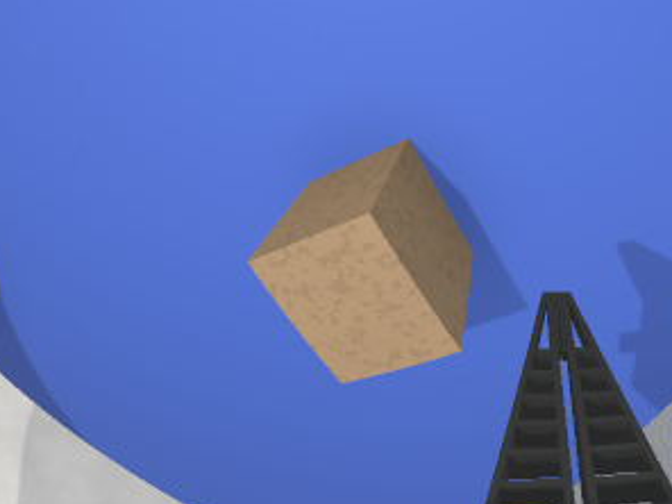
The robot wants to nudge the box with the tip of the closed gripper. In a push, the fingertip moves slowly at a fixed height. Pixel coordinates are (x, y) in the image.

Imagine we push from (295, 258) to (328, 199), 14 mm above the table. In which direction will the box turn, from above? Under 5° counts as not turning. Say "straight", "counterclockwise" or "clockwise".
clockwise
